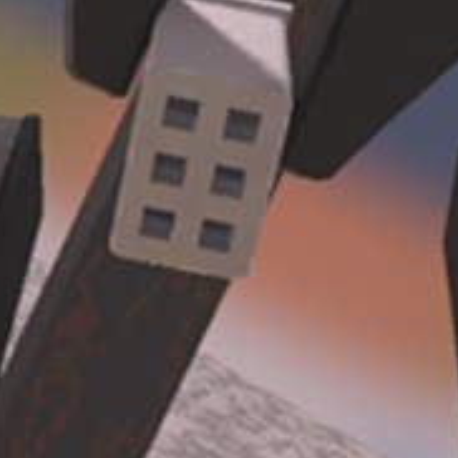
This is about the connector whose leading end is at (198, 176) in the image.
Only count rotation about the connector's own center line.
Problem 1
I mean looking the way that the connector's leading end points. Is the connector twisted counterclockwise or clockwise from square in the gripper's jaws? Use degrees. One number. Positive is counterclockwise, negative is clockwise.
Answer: -14
